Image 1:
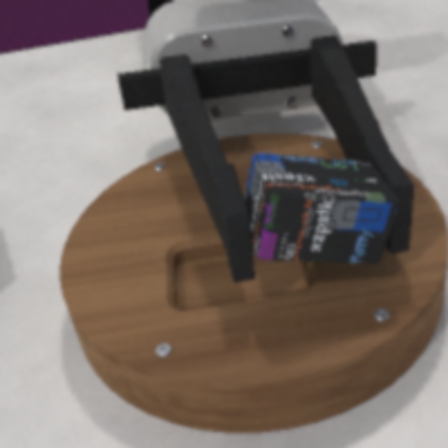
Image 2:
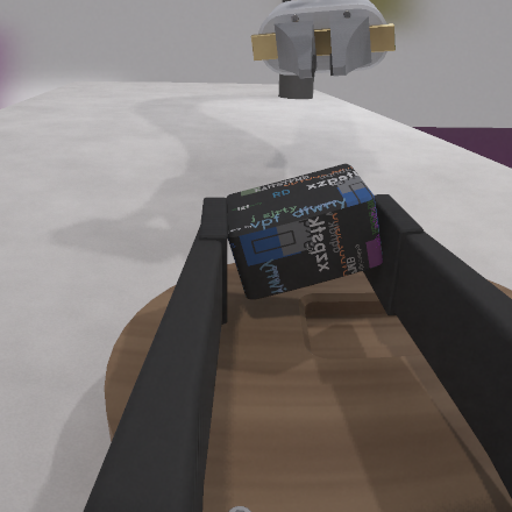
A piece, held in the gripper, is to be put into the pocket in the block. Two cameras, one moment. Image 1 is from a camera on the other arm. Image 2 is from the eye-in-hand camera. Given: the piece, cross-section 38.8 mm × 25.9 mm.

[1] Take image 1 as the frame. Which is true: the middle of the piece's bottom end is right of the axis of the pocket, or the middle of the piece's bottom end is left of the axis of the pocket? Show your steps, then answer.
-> Leading end at [309, 239], pocket at [239, 265]
Gap along the axis ≈ 14.9 mm
Pushed straight in, it lands at [311, 276]
Its miss has a component of 70.7 px right
Scale that way ≈ 3.12 px/mm
Offset = 70.7 / 3.12 = 22.7 mm
Answer: right

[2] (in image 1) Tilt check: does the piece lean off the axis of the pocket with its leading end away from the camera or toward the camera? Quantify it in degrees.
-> 8° toward

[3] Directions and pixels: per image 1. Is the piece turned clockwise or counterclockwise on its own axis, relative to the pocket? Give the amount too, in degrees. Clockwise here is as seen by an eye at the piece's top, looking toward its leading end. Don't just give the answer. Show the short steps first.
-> Across its leading end, its midline runs from [250, 237] to [365, 242]
Matched to the pocket, that would run from [249, 234] to [367, 244]
So it's rolled about 4° counterclockwise
Answer: 4° counterclockwise

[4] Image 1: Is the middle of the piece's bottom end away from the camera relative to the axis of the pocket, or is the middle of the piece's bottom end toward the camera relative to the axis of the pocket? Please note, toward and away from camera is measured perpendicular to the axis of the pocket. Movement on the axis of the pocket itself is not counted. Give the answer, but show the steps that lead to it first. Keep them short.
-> Image 1: leading end at [309, 239], pocket at [239, 265]
Image 2: leading end at [308, 260], pocket at [381, 321]
Let g be the gap along the axis, d the offset away from image 1's camera, and s the offset to the right in image 1
s ≈ 22.7 mm
In image 1 it looks 4.6 mm out along the axis: 0.76 g + 0.65 d - 0.04 s = 4.6
In image 2 it looks 13.9 mm out along the axis: 0.85 g - 0.51 d - 0.14 s = 13.9
Solving: g = 14.8 mm, d = -8.8 mm
Answer: toward

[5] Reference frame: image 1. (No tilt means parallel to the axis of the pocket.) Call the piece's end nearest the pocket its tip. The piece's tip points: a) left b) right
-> a

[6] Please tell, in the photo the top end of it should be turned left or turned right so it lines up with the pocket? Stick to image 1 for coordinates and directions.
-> left
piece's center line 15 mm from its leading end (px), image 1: [320, 196]
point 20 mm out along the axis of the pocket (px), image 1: [232, 216]
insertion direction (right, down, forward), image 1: [0.06, 0.79, 0.61]
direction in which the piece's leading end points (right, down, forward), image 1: [-0.20, 0.86, 0.47]
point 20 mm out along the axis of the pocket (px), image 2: [392, 260]
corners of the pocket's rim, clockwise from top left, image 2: [303, 296], [433, 293], [467, 346], [313, 354]
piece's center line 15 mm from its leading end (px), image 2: [298, 217]
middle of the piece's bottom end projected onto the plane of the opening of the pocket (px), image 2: [304, 304]

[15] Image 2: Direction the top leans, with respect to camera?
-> Toward the camera.
